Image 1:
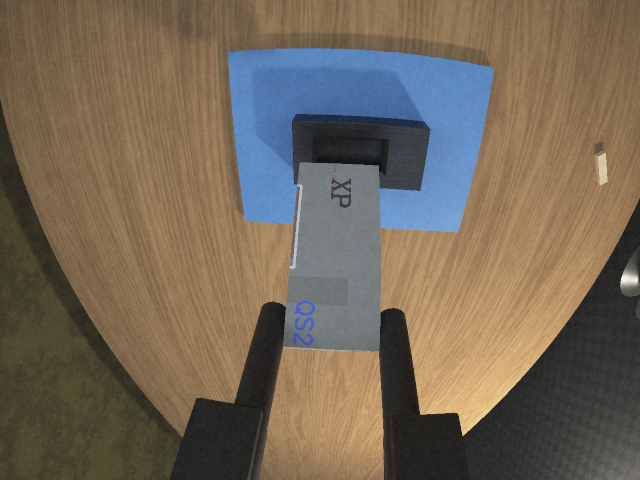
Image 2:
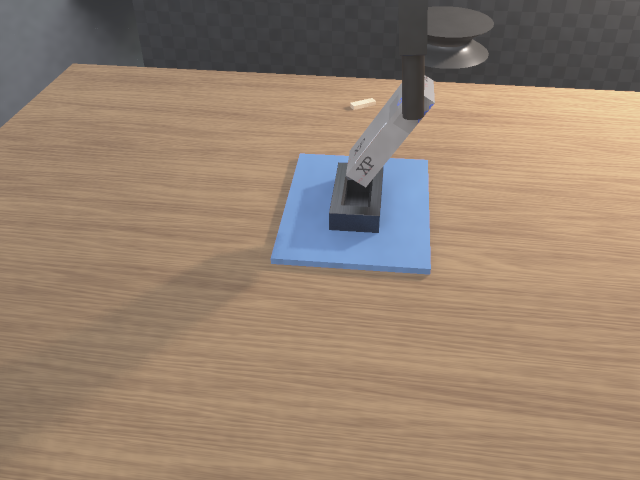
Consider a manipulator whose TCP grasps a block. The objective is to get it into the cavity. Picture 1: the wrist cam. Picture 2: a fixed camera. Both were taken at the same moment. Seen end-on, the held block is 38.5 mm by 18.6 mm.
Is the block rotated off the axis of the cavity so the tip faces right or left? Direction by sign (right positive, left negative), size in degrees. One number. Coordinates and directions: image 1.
1

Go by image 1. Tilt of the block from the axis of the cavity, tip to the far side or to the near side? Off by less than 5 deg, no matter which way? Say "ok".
Near side

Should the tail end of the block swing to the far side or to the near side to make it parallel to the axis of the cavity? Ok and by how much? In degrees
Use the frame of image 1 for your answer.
Near side, 32 deg
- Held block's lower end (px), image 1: [338, 173]
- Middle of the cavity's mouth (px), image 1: [350, 156]
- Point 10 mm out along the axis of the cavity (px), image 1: [350, 162]
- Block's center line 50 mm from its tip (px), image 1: [335, 268]
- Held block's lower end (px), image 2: [357, 168]
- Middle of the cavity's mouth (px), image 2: [357, 191]
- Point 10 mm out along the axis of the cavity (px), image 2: [357, 180]
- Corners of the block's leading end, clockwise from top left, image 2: [349, 150], [368, 162], [365, 187], [345, 175]
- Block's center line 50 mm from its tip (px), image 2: [394, 122]
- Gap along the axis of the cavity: 25.2 mm
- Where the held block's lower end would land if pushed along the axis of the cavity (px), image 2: [356, 195]
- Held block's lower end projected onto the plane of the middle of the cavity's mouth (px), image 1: [339, 155]

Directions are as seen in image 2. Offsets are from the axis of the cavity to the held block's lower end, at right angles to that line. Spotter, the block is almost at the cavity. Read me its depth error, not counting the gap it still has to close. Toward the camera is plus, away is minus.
+6.0 mm

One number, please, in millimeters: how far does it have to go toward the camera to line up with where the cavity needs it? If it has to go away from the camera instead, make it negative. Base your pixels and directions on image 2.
-6.0 mm
